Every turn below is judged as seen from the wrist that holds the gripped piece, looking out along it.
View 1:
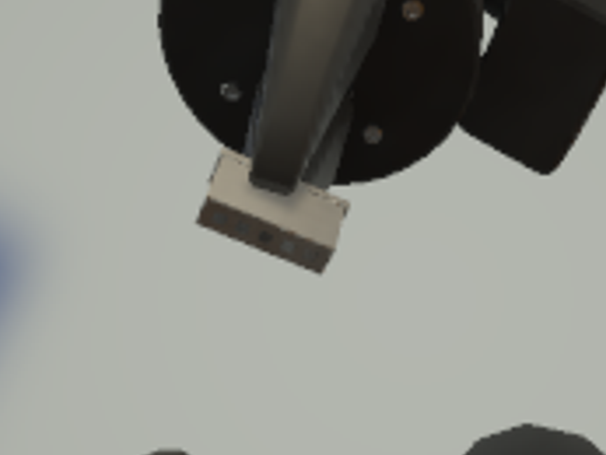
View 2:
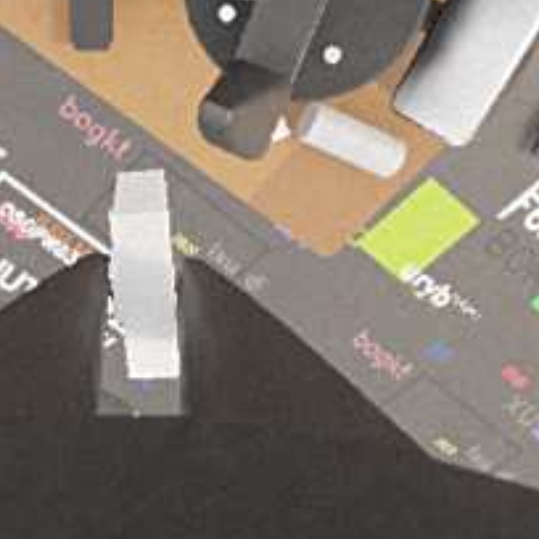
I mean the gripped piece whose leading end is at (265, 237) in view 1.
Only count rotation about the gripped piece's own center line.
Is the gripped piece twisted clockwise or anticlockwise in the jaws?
Anticlockwise
